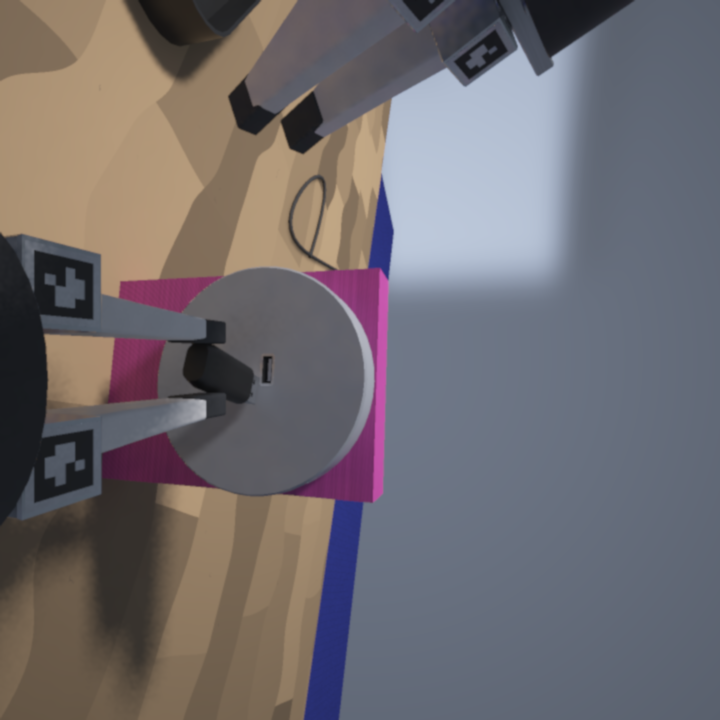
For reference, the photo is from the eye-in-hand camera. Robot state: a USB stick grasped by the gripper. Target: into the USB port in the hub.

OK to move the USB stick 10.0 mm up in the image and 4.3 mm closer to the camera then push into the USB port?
Not yet. Tilt the USB stick's back end 9° down in the image and 5° farther from the camera, pivoting on its tip. Roll it 3° counterclockwise, as seen from its back end. Then make that move, and slide it straight in.
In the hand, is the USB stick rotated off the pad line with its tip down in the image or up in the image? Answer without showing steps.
Down
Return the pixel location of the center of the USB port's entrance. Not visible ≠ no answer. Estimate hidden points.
[267, 369]
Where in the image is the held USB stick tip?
[253, 390]
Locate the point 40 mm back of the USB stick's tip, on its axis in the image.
[208, 368]
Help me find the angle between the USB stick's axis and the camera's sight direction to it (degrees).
25°
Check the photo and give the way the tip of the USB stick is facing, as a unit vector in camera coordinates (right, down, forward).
[0.15, 0.27, 0.95]
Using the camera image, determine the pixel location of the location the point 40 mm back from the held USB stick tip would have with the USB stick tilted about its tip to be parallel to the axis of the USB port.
[196, 385]
